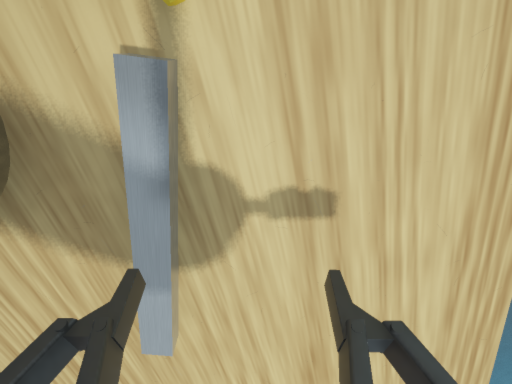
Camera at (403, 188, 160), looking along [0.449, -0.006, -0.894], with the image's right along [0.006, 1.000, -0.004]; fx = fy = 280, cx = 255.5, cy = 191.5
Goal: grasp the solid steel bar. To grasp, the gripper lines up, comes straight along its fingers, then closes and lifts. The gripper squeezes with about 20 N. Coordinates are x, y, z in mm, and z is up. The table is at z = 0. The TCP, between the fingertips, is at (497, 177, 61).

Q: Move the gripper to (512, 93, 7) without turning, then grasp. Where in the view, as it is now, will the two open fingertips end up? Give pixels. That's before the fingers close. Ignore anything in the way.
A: (51, 235) and (181, 236)

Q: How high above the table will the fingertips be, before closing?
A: 7 mm

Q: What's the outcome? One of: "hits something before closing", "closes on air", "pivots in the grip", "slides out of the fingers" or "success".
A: success

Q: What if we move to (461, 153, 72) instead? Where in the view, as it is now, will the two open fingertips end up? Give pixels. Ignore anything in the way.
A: (51, 225) and (280, 227)

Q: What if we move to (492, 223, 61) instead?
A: (241, 267) and (429, 268)

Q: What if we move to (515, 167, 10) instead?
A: (161, 241) and (292, 242)

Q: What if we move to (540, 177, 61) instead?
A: (157, 336) and (317, 338)

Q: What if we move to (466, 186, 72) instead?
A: (140, 235) and (365, 236)

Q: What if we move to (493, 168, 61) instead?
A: (122, 270) and (308, 271)

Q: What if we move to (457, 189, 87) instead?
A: (126, 238) and (396, 240)
